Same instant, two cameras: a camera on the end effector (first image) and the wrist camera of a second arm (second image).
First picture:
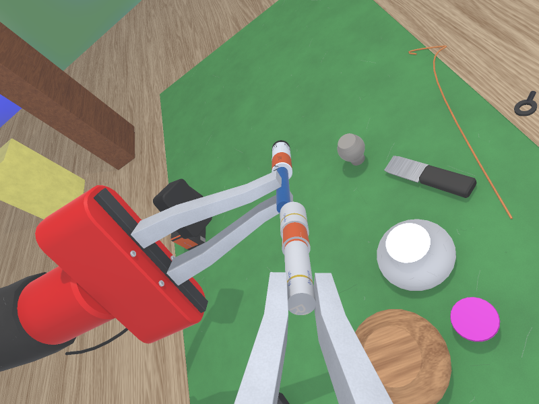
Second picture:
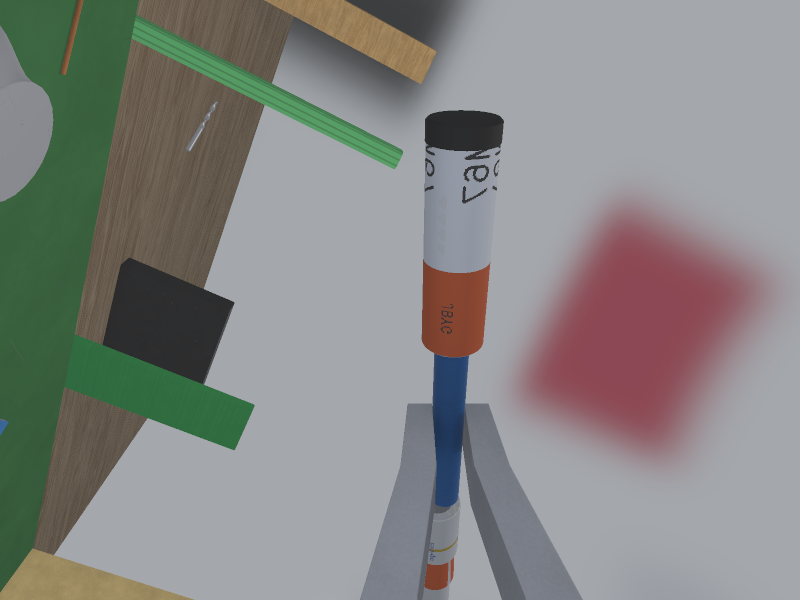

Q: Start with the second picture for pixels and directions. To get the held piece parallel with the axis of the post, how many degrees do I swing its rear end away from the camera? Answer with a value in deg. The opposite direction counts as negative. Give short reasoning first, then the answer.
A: Leading end at [437, 501]
50 mm back along its center line: [433, 587]
If it were straight, that would be at [433, 587]
The difference has a component of 0.0 px closer to the camera
At about 2.37 px/mm, that's 0.0 / 2.37 = 0.0 mm
Its rear end leans asin(0.0 / 50) = 0° that way
So: 0
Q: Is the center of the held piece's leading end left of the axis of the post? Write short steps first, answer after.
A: Leading end at [437, 501], post at [443, 495]
Gap along the axis ≈ 9.7 mm
Pushed straight on, it lands at [438, 482]
Its miss has a component of 6.3 px left
Scale that way ≈ 2.97 px/mm
Offset = 6.3 / 2.97 = 2.1 mm
So: Yes
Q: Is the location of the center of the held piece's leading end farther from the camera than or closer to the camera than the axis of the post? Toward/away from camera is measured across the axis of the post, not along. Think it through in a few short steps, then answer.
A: The second picture: leading end at [437, 501], post at [443, 495]
The first picture: leading end at [292, 213], post at [283, 207]
Let g be the gap along the axis, d the offset away from the second picture's camera, and s the offset to the right in the second picture
s ≈ -2.1 mm
In the second picture it looks 2.4 mm out along the axis: 0.65 g - 0.76 d - 0.01 s = 2.4
In the first picture it looks 5.6 mm across the axis (right is positive): 0.83 d - 0.56 s = 5.6
Solving: g = 9.9 mm, d = 5.3 mm
So: Farther
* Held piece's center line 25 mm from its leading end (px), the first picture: [294, 234]
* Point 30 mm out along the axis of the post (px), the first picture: [284, 231]
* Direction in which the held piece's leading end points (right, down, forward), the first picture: [0.01, -0.47, 0.88]
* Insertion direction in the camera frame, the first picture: [0.01, -0.47, 0.88]
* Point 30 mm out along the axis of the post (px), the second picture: [440, 552]
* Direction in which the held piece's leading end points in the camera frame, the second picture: [0.00, -0.86, -0.50]
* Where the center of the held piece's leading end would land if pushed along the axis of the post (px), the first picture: [292, 205]
